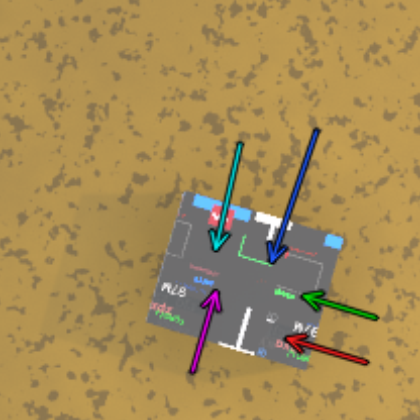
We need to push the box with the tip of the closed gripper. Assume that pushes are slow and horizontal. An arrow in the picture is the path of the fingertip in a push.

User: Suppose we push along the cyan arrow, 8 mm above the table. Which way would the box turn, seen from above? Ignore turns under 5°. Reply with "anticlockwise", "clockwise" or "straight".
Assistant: anticlockwise
